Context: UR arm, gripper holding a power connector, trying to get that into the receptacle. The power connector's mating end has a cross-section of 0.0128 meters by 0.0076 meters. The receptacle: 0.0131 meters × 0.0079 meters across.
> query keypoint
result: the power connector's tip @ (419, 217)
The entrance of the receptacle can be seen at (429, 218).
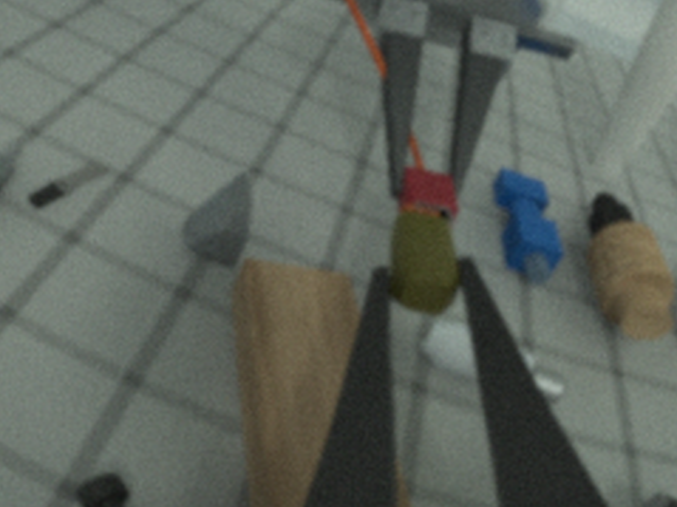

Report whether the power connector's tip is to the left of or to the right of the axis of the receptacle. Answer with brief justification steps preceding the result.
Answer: Tip at (419, 217), receptacle at (429, 218)
Gap along the axis ≈ 1.4 mm
Pushed straight in, it lands at (419, 215)
Its miss has a component of 9.5 px left
Scale that way ≈ 3.34 px/mm
Offset = 9.5 / 3.34 = 2.8 mm
Final answer: left
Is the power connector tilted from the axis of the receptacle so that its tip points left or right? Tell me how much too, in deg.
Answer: right, 1°
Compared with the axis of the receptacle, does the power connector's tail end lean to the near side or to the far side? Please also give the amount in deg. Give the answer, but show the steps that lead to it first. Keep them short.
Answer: Tip at (419, 217)
50 mm back along its center line: (425, 296)
If it were straight, that would be at (431, 320)
The difference has a component of 23.7 px to the near side
At about 3.32 px/mm, that's 23.7 / 3.32 = 7.1 mm
Its tail end leans asin(7.1 / 50) = 8° that way, so its tip points to the far side
Final answer: near side, 8°
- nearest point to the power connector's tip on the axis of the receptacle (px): (429, 220)
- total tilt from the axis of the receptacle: 8°
